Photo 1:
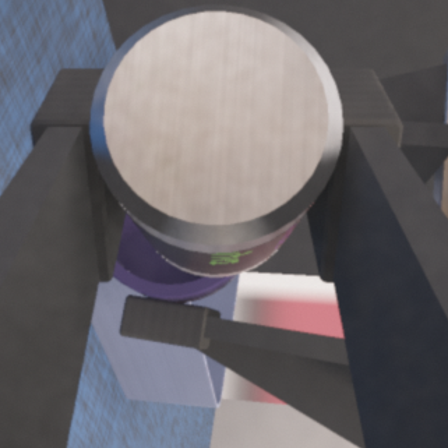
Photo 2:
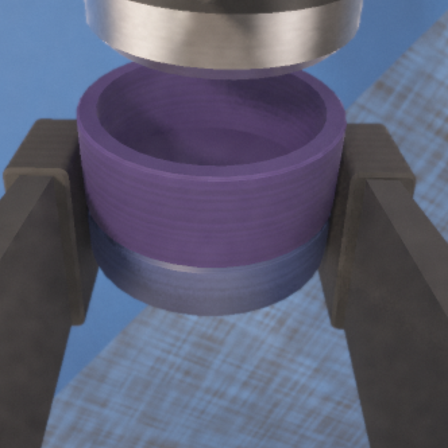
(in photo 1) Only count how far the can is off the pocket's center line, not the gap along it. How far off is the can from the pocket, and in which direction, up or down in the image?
1 mm down

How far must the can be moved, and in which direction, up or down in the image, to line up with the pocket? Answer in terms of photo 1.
1 mm up

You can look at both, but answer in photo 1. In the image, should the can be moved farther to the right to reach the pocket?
No
